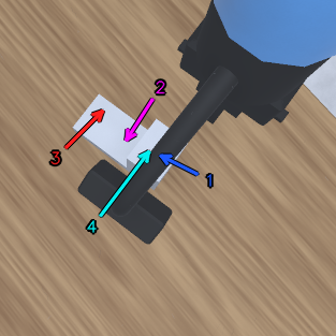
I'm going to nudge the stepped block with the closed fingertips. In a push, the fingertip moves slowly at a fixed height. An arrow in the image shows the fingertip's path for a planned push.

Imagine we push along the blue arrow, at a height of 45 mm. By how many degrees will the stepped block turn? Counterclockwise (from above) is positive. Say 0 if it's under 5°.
0
